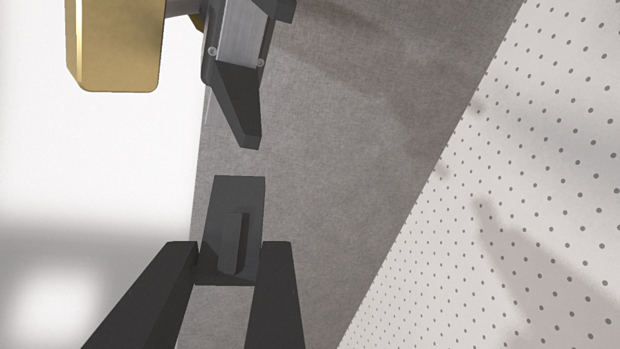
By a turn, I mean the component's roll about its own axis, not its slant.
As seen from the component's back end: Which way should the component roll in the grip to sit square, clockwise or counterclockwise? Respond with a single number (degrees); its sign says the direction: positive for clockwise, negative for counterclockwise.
-3
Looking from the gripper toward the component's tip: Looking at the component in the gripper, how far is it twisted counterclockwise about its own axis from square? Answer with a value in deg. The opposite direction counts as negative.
-3
